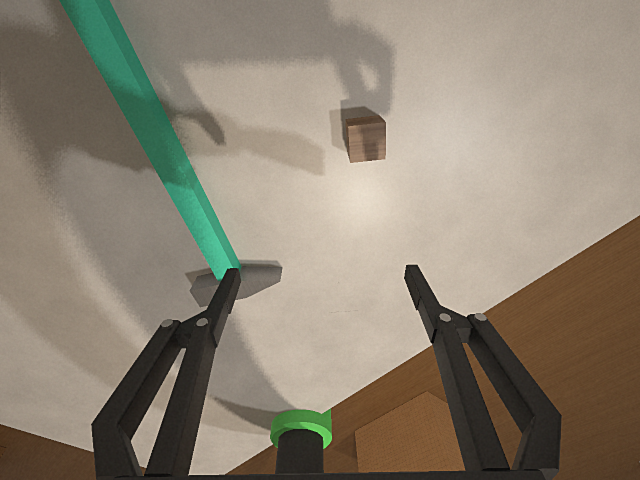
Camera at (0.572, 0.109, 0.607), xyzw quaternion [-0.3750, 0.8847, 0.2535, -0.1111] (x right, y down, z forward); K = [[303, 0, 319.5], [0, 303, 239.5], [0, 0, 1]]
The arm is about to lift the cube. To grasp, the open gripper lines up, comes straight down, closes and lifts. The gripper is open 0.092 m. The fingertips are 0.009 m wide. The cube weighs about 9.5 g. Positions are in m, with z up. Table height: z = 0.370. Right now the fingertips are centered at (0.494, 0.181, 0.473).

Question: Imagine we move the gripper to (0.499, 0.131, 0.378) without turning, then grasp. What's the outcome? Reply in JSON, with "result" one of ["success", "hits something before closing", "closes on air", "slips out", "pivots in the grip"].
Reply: {"result": "success"}

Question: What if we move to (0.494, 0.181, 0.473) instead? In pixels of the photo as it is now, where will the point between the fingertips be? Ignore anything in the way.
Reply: (322, 273)

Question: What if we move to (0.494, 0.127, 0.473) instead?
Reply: (400, 213)

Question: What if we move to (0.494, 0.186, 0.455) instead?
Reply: (315, 258)

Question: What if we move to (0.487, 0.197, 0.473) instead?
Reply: (310, 294)

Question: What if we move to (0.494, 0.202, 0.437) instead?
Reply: (299, 257)

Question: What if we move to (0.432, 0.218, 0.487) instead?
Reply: (347, 371)

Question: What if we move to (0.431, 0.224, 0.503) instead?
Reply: (344, 400)

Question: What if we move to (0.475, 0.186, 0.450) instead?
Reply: (336, 272)
